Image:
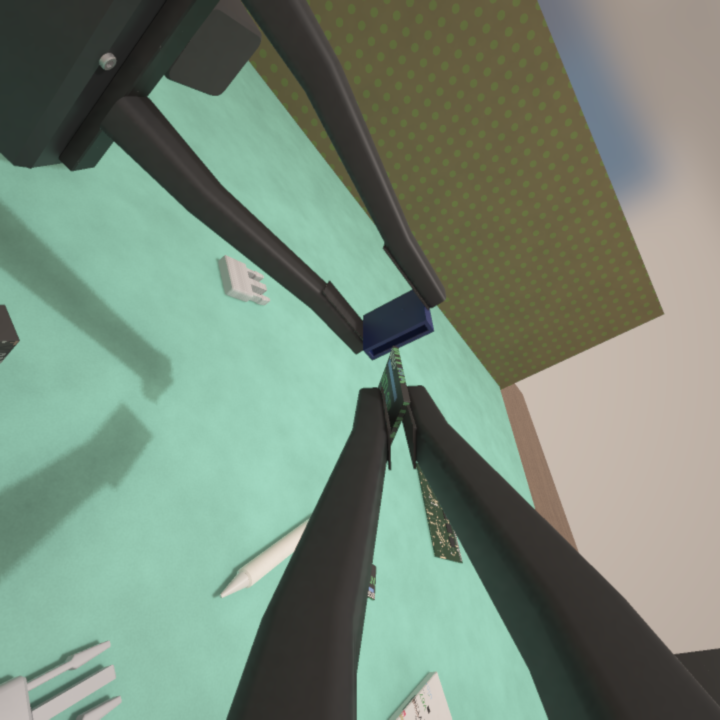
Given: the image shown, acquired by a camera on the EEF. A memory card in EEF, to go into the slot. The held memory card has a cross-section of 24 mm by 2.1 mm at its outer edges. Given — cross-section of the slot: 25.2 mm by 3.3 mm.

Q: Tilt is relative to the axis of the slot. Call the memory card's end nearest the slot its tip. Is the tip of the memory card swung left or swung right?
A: It's swung left.
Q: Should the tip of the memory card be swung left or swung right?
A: It should be swung right.
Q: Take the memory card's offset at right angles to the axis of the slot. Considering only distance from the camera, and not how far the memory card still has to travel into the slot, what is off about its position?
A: It is too far from the camera
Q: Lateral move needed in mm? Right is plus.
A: 5.6 mm
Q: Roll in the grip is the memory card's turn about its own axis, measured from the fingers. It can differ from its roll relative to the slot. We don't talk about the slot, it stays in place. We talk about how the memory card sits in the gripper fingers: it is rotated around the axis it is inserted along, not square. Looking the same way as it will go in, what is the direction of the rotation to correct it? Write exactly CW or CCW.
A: CCW
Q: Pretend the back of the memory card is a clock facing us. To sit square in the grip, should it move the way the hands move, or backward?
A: It should move backward, 18°.
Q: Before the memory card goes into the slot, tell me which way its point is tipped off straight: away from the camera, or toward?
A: Away
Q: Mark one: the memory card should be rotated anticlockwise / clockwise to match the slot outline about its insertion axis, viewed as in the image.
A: clockwise
